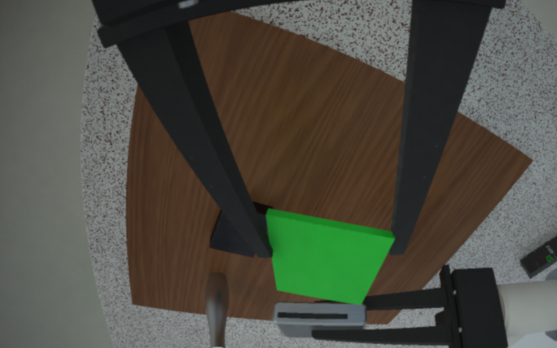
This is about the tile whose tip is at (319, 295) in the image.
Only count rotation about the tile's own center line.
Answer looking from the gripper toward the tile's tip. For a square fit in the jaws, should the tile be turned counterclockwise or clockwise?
counterclockwise

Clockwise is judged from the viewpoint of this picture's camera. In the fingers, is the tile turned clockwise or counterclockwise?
clockwise
